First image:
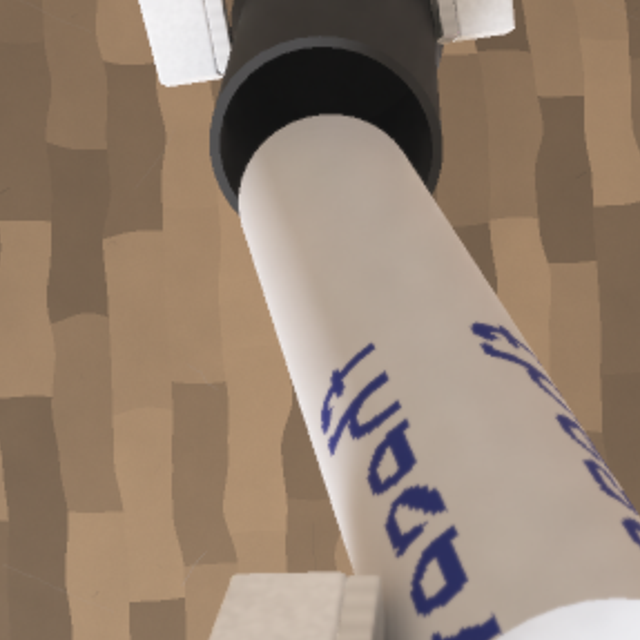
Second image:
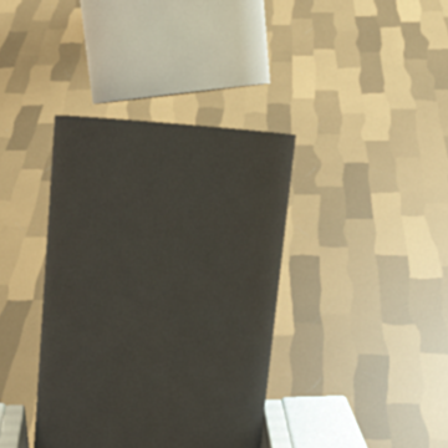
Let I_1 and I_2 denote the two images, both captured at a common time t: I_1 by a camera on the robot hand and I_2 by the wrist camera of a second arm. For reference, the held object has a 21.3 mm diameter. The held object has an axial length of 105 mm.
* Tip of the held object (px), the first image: (328, 201)
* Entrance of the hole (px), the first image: (326, 149)
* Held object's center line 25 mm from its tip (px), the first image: (365, 278)
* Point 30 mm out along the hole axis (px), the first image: (317, 253)
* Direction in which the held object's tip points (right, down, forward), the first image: [-0.28, -0.43, 0.86]
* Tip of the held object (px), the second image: (180, 93)
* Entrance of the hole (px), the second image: (174, 125)
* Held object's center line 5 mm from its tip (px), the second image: (176, 50)
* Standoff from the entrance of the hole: 4 mm
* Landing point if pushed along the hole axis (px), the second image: (177, 126)
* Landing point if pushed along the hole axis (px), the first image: (329, 189)

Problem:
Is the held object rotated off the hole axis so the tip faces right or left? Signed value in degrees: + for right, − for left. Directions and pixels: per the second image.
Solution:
11

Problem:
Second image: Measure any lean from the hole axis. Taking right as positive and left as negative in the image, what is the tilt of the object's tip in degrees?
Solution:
11°

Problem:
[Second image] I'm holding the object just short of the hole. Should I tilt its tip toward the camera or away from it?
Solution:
Toward the camera.

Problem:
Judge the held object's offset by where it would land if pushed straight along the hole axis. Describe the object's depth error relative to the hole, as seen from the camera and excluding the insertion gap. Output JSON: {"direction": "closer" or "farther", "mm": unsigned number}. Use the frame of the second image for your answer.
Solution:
{"direction": "farther", "mm": 5}

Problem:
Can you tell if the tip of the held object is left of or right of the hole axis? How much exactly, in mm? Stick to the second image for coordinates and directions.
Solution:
0 mm

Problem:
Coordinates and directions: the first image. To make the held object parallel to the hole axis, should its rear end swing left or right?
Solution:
Left
